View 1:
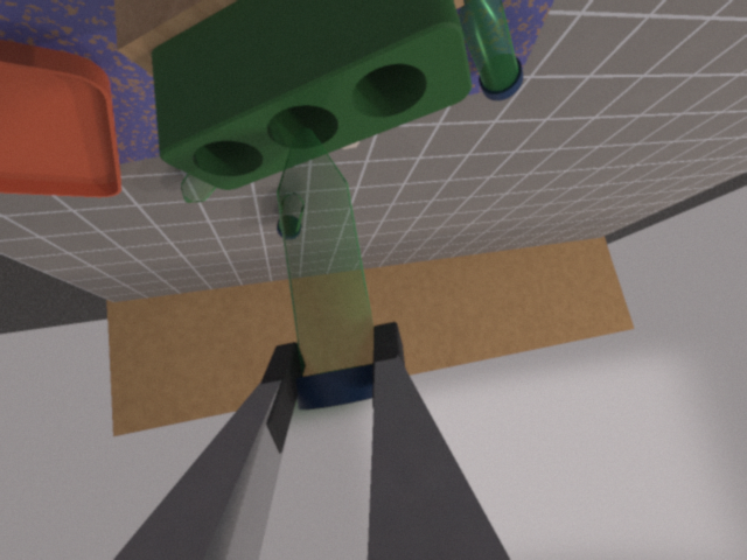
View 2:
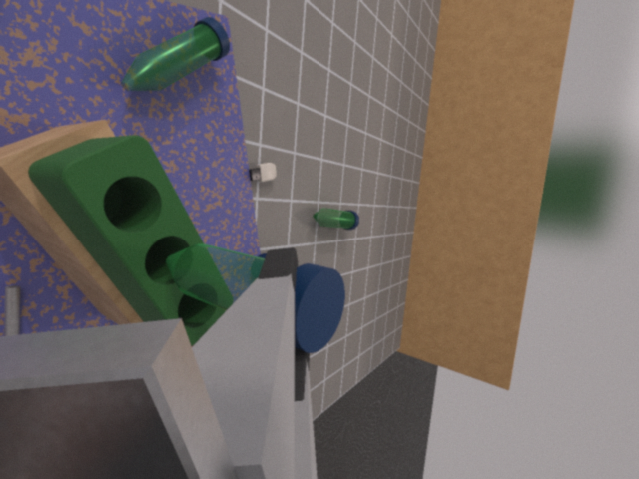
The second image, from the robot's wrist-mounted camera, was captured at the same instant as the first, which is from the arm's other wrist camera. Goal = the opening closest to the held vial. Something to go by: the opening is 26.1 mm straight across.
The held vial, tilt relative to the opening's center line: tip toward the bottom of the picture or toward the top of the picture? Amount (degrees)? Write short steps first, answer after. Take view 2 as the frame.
Tip at (171, 261)
50 mm back along its center line: (237, 282)
If it were straight, that would be at (236, 282)
The difference has a component of 0.2 px toward the bottom of the picture
At about 2.37 px/mm, that's 0.2 / 2.37 = 0.1 mm
Its tail end leans asin(0.1 / 50) = 0° that way
Final answer: 0 deg
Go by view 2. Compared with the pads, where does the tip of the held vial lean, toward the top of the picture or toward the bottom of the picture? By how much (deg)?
1 deg up
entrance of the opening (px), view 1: (303, 128)
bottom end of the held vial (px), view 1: (303, 133)
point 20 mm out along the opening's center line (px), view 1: (311, 178)
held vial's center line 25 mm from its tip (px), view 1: (314, 196)
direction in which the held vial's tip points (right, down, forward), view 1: [-0.18, -0.96, 0.19]
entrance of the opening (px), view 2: (169, 260)
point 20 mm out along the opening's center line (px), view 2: (192, 267)
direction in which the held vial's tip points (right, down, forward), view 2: [-0.82, -0.15, 0.56]
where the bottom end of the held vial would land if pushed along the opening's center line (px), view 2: (169, 260)
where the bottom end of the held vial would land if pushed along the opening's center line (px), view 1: (303, 128)
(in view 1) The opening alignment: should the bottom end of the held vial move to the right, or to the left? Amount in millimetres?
0.1 mm right
